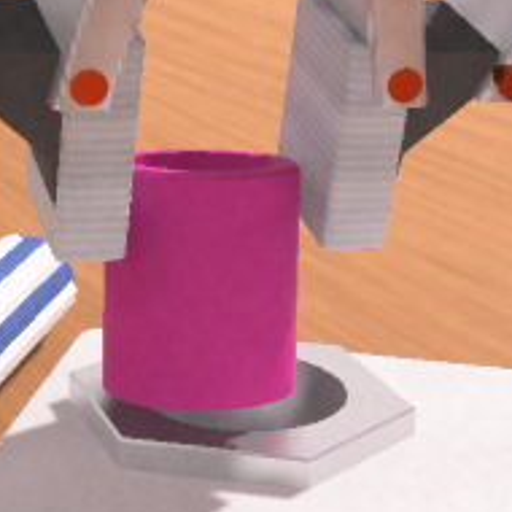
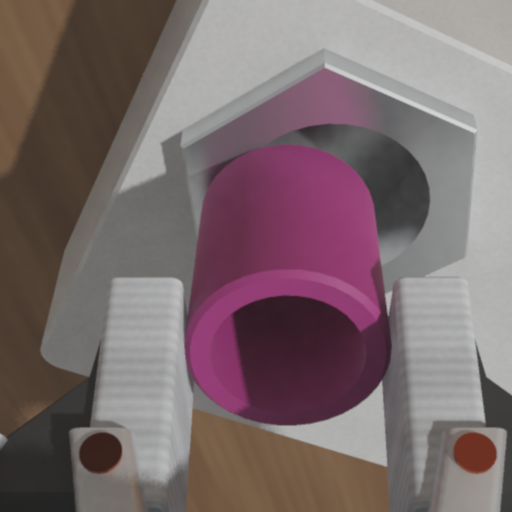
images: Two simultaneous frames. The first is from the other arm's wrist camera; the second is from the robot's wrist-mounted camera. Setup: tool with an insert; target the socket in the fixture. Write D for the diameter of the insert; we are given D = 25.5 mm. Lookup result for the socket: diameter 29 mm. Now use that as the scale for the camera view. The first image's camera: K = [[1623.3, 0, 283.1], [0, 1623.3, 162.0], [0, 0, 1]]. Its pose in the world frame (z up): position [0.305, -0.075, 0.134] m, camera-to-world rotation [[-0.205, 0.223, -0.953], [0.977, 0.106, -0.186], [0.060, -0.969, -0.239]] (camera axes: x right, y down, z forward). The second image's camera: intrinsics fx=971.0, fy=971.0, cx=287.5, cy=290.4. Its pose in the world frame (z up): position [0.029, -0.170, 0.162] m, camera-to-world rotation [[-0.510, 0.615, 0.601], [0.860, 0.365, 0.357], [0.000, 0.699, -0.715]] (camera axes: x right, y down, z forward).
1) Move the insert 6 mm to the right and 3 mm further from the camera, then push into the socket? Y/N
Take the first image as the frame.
No. Swing the insert's rear end 6 degrees nearer to the camera, pivoting on its leading end. Then make that move, and slide it straight in.
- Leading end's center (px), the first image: (199, 384)
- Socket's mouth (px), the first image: (240, 388)
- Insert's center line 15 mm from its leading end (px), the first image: (201, 273)
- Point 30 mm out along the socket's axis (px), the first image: (252, 172)
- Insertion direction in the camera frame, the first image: [-0.06, 0.97, 0.24]
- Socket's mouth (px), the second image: (331, 206)
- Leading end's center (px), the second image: (287, 221)
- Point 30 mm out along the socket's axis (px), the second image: (338, 359)
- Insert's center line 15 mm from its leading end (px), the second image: (287, 283)
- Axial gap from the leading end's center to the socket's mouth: 2 mm
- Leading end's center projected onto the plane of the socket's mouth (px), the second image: (287, 214)
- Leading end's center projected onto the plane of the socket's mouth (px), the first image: (198, 395)
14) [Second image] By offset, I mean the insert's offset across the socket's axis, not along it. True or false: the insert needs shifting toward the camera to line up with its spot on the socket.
True
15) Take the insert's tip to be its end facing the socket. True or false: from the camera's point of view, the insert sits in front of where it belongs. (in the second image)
False
